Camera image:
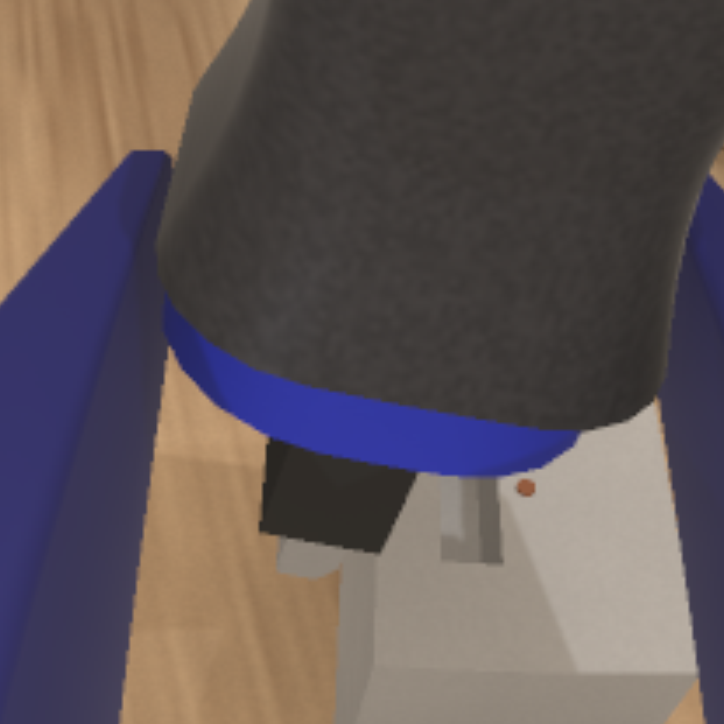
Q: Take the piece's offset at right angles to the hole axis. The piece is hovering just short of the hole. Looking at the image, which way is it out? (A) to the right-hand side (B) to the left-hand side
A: B
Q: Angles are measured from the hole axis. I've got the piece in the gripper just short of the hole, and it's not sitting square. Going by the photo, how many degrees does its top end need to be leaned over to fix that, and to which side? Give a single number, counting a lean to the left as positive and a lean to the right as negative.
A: 6.4°
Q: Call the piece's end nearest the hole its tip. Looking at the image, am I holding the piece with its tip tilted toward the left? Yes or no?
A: Yes
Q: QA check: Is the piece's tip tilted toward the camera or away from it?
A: The tip is tilted 8.2° toward the camera.
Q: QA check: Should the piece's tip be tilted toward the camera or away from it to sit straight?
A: The tip should be tilted 8.2° away from the camera.
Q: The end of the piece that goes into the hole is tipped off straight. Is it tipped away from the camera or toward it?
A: toward
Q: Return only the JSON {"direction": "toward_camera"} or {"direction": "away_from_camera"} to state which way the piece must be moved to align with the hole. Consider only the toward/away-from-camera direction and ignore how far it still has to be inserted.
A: {"direction": "away_from_camera"}
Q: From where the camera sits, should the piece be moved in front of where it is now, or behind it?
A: behind
